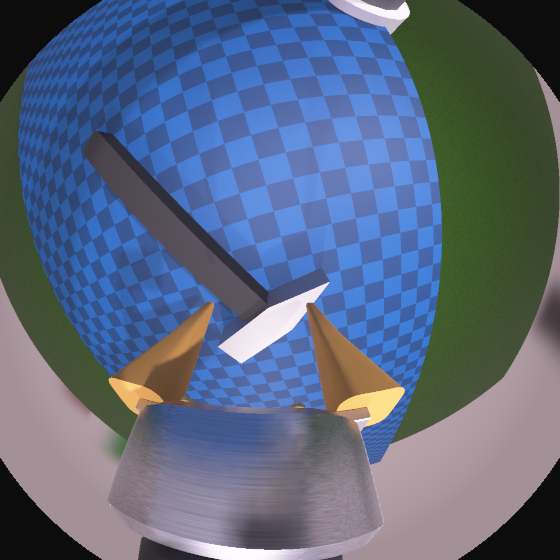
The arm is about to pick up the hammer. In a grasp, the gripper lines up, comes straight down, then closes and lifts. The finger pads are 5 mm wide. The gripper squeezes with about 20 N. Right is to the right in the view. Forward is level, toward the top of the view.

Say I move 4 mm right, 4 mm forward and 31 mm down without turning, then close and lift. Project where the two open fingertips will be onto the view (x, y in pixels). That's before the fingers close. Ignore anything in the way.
(226, 281) and (305, 282)

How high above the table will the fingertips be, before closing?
11 mm

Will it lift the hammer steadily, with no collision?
No.

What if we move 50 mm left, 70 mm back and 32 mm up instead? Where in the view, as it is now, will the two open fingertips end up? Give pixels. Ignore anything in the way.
(167, 389) and (241, 398)

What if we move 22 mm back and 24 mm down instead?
(224, 311) and (300, 311)
